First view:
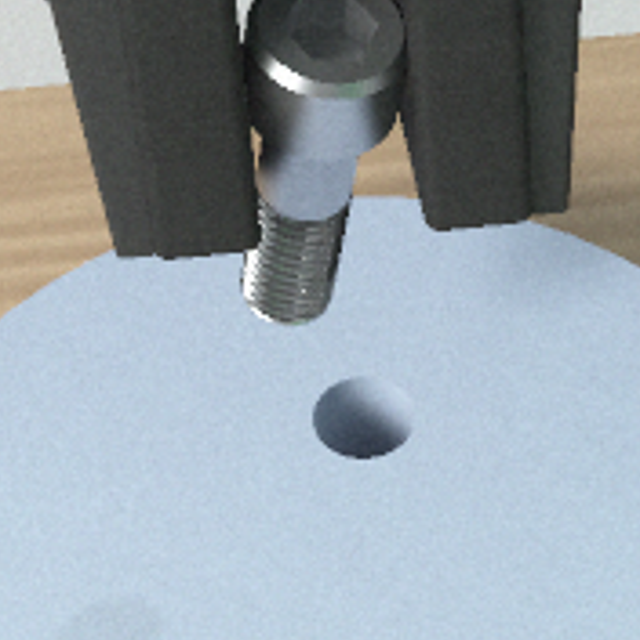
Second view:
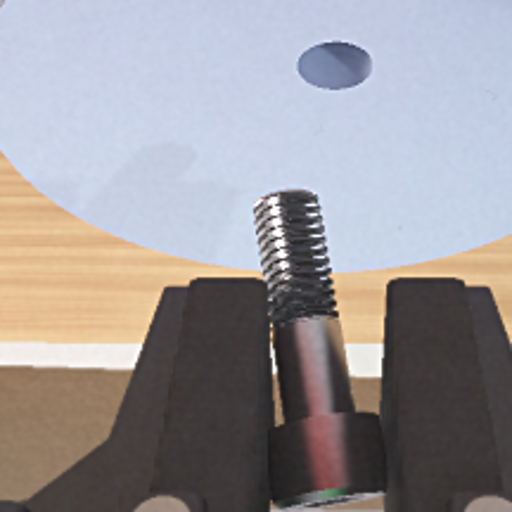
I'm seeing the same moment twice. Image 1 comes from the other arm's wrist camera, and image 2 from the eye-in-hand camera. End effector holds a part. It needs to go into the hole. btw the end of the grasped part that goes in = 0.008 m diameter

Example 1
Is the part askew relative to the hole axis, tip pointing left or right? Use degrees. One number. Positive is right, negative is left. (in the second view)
-9
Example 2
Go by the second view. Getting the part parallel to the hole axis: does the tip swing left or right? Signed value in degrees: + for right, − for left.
9
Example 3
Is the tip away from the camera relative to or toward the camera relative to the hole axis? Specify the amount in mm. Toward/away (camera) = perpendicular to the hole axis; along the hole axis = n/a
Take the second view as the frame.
Away, 0.3 mm
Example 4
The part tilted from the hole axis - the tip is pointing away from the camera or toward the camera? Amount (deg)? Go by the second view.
Toward, 6 degrees
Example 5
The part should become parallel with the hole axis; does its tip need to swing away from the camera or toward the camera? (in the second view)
Away
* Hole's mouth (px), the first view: [364, 417]
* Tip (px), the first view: [286, 290]
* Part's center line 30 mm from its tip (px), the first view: [324, 60]
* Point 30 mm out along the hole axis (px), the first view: [348, 195]
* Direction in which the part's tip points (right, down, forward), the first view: [-0.15, 0.45, 0.88]
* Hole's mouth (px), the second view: [335, 66]
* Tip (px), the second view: [285, 202]
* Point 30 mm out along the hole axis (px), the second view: [337, 287]
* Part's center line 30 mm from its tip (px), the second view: [327, 464]
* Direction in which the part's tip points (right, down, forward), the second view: [-0.16, -0.93, 0.33]
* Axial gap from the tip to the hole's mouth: 19.2 mm
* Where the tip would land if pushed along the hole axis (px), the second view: [288, 67]
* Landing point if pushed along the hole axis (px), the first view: [300, 425]
